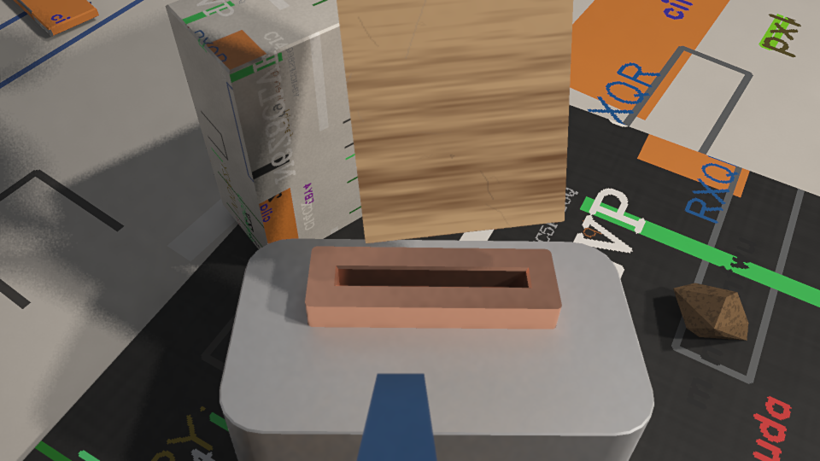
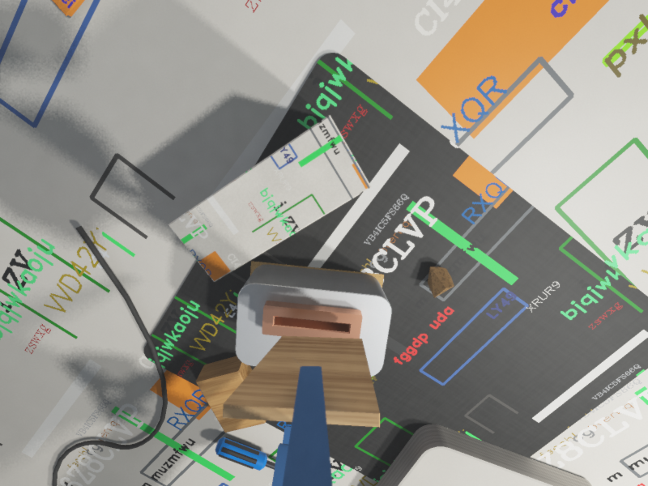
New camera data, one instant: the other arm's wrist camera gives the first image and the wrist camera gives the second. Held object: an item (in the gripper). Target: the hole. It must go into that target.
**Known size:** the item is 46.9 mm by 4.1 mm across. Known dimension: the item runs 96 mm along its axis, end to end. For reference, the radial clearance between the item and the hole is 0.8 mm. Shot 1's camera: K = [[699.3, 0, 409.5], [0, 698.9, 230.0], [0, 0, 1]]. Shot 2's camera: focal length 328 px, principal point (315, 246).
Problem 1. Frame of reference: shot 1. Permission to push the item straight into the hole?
No. Swing the item's tail end 7 deg right and 15 deg towards the camera, pivoting on its tip. Turn it 6 deg clockwise, as seen from its tail end. Shift the item 0.0066 m left. Then slide it straight in.
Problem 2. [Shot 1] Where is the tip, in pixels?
(464, 228)
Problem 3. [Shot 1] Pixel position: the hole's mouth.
(432, 276)
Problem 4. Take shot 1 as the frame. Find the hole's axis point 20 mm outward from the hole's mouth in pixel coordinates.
(436, 220)
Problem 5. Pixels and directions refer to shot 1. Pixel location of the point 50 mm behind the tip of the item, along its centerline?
(455, 12)
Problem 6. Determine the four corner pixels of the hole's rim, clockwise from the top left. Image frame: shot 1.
(338, 267), (526, 269), (529, 286), (336, 283)
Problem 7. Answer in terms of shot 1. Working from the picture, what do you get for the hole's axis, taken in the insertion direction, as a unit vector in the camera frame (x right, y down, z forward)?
[-0.02, 0.71, 0.71]
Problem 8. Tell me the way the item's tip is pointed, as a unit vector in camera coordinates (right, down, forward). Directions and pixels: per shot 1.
[0.07, 0.87, 0.49]
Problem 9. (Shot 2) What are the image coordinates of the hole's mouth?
(311, 324)
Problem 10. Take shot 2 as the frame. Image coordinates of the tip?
(321, 340)
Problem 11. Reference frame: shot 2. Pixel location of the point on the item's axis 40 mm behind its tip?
(315, 360)
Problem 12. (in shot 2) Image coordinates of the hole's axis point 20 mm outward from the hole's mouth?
(310, 340)
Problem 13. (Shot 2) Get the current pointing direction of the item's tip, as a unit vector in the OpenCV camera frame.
[0.09, 0.05, 0.99]
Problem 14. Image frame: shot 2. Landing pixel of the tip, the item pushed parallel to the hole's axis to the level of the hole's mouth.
(321, 326)
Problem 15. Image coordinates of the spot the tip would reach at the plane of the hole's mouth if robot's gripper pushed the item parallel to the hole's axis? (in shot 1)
(458, 278)
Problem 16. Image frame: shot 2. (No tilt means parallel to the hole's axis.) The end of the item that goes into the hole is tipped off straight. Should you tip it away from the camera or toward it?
toward
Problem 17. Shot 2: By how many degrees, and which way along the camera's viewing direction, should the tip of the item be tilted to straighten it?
16° toward the camera
